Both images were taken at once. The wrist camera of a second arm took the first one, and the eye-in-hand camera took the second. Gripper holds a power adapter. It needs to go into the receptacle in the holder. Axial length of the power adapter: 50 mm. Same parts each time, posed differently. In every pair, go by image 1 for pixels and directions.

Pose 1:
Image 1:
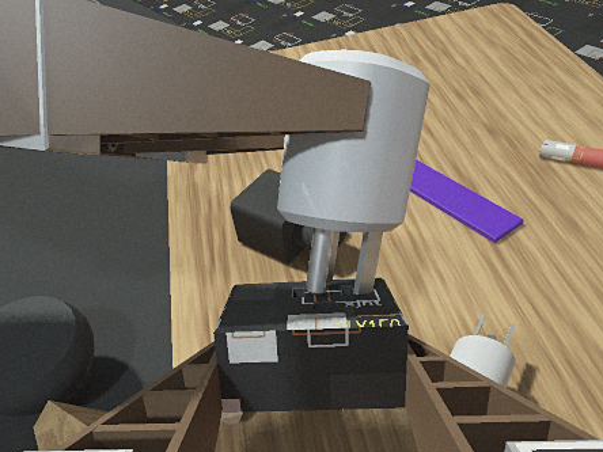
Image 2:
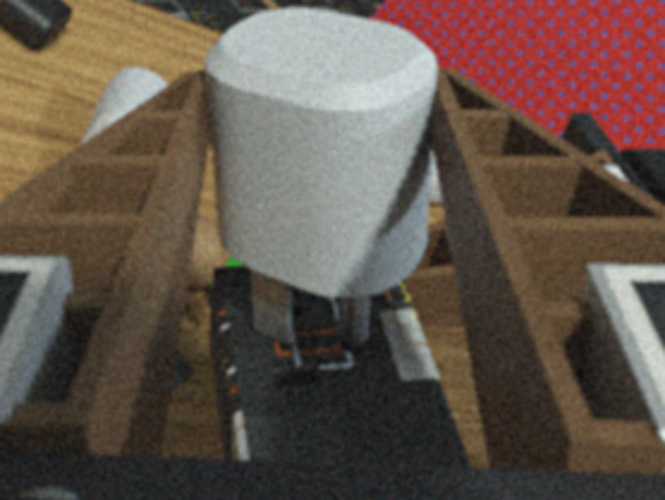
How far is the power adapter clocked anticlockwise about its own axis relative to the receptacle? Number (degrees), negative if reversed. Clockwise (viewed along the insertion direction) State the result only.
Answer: -41.3
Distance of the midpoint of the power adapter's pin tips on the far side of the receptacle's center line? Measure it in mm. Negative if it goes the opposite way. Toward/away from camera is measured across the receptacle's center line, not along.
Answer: -0.2
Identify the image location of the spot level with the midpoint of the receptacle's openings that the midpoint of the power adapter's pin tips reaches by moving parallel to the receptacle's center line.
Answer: (330, 297)
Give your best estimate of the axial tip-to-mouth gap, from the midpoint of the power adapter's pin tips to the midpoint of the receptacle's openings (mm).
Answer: 2.0 mm

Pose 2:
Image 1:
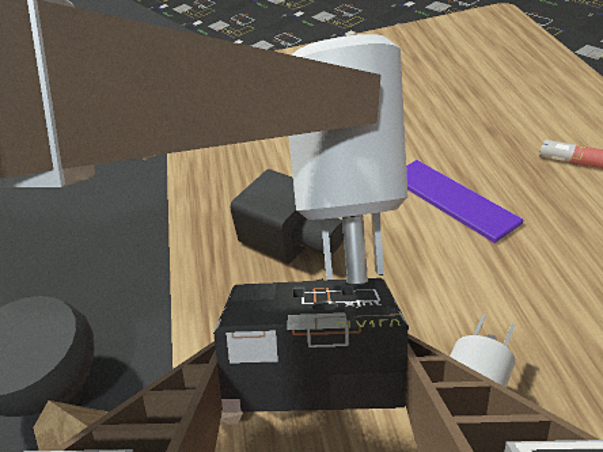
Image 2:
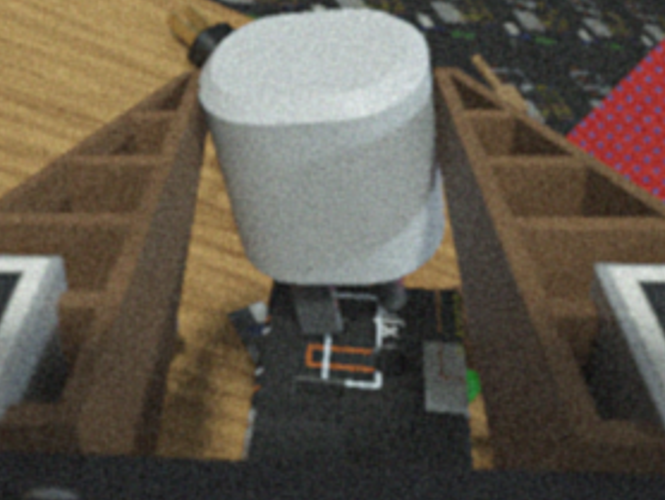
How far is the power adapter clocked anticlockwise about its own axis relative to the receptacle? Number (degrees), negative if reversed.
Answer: -1.2
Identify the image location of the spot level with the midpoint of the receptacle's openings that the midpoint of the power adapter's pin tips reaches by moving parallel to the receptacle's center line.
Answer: (355, 296)
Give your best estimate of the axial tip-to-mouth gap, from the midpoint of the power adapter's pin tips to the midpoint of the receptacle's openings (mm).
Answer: 4.3 mm

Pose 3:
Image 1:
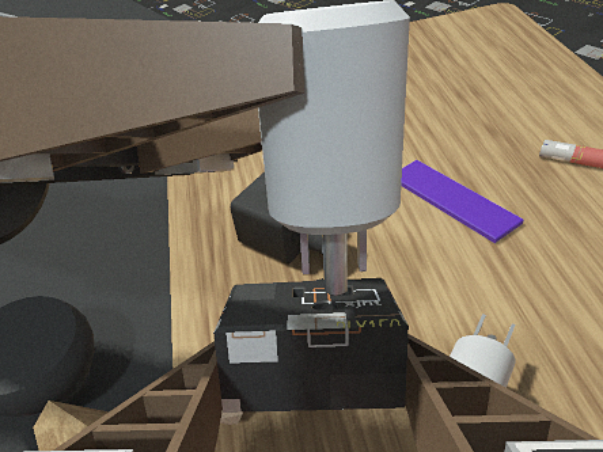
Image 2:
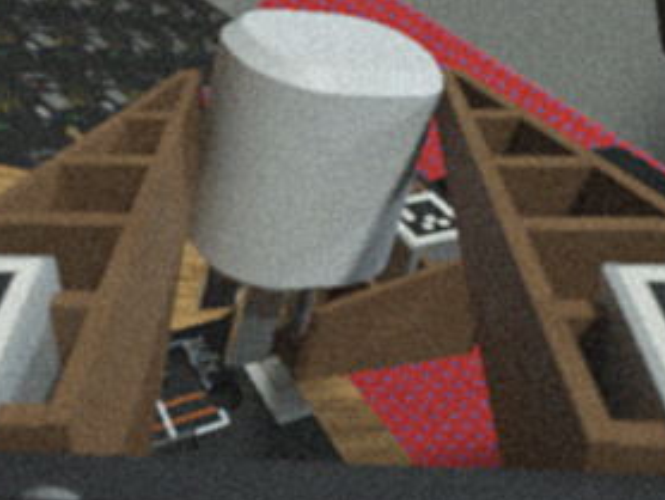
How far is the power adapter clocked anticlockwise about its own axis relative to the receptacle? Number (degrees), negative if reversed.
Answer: -1.4
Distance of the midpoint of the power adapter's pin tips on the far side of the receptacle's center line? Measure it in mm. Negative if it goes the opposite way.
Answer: -12.2
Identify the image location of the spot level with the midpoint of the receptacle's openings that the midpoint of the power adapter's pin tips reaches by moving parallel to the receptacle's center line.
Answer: (335, 314)
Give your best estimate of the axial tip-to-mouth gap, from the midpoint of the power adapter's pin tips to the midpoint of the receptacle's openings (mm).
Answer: 8.7 mm
